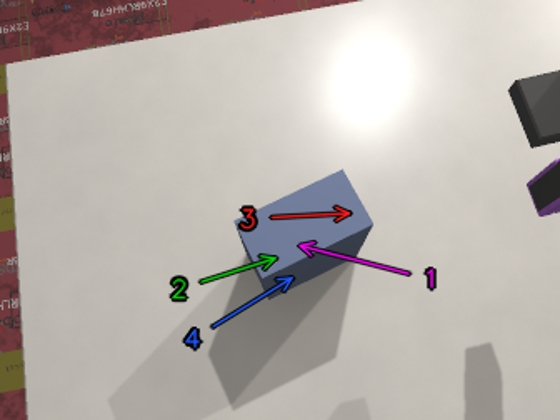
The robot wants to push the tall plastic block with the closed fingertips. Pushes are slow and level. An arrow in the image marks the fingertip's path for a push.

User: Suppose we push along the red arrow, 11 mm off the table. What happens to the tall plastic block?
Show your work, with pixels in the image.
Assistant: The push goes from (271, 217) to (349, 213).
In the image, it goes mostly right.
The center of mass is at (302, 240). Projected to the push's height, it's at (301, 251).
The push's line passes above the center of mass.
Pushing right, above the center of mass, turns it clockwise.
Answer: It slides, and turns clockwise by about 20° (seen from above).
